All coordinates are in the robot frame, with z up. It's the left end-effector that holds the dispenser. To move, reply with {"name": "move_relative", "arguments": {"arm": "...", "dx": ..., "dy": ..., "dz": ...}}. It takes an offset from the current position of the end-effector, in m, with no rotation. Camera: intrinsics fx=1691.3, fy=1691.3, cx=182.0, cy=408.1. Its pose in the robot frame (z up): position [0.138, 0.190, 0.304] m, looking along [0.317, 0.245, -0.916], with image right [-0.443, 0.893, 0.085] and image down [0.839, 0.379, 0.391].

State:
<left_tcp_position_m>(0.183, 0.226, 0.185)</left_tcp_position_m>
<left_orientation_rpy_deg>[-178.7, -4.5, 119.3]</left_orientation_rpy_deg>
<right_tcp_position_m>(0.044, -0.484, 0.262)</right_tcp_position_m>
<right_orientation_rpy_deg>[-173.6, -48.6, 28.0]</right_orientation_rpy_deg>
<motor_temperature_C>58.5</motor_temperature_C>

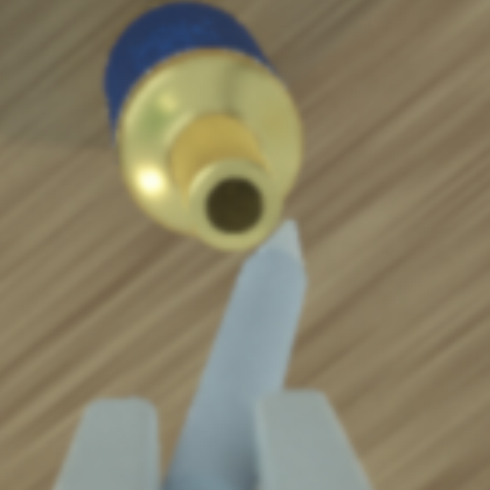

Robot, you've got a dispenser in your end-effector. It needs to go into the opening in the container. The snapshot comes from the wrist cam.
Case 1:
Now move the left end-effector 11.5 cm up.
{"name": "move_relative", "arguments": {"arm": "left", "dx": 0.000, "dy": 0.000, "dz": 0.115}}
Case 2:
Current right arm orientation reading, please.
[-173.6, -48.6, 28.0]
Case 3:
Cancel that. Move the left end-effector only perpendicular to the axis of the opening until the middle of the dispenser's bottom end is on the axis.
{"name": "move_relative", "arguments": {"arm": "left", "dx": 0.001, "dy": -0.007, "dz": 0.000}}
